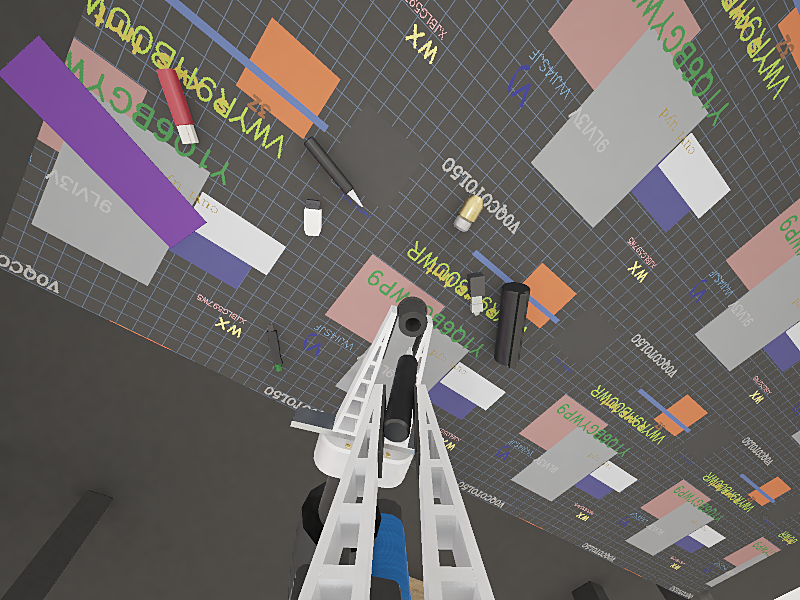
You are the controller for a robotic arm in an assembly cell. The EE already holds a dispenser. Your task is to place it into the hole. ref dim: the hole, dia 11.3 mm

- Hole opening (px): [412, 324]
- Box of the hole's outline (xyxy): [405, 317, 420, 331]
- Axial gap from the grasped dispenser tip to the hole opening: 27.2 mm
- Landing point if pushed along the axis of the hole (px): [409, 326]
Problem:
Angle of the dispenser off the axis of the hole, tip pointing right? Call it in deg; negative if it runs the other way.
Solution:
5.2
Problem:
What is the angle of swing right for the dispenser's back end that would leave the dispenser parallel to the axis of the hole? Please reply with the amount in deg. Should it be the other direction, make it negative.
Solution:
5.2
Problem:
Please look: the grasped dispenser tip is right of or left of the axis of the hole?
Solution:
Left
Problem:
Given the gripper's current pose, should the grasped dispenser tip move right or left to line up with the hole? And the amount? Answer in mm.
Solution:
Right, 2.3 mm
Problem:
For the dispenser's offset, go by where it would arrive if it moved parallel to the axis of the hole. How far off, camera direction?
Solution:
1.5 mm too far from the camera.
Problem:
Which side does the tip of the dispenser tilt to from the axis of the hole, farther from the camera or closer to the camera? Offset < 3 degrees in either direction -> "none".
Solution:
Farther
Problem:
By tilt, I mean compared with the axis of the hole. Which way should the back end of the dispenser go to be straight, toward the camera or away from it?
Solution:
Away from the camera, by 7.4°.
